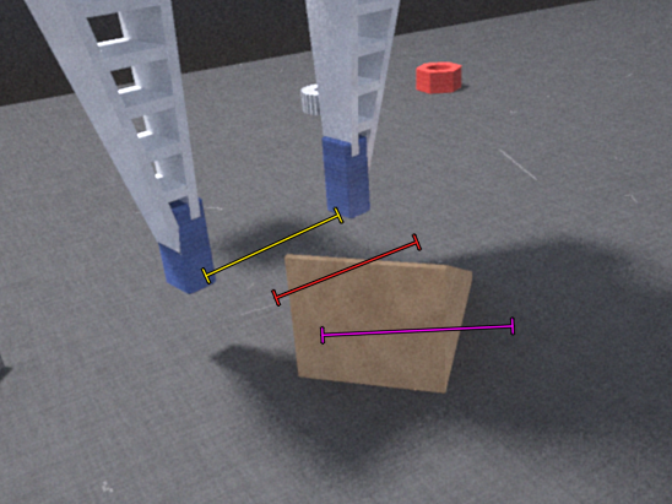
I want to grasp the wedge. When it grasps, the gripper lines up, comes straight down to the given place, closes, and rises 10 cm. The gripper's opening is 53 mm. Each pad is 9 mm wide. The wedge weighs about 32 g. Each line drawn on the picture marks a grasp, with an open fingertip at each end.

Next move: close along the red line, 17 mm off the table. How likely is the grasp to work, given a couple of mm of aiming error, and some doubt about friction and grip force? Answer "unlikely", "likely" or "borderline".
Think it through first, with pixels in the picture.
Open fingertips: (276, 297) and (416, 242)
Way in: clear.
The fingers overlap it by 11 mm from their tips.
They meet a corner or a slope.
That's too steep for friction to hold.
Answer: unlikely
